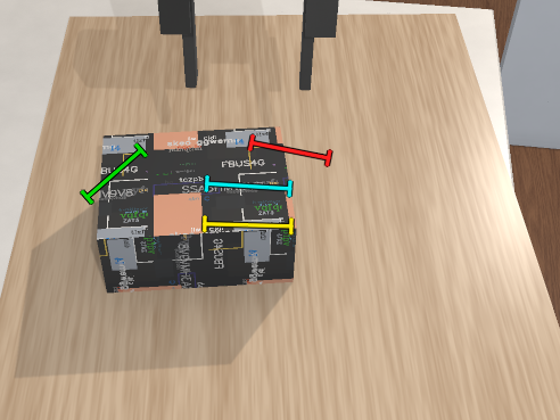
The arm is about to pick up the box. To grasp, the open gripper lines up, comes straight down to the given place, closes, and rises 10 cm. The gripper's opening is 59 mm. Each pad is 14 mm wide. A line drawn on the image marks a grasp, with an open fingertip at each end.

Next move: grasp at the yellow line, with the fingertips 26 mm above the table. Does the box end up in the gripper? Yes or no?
No
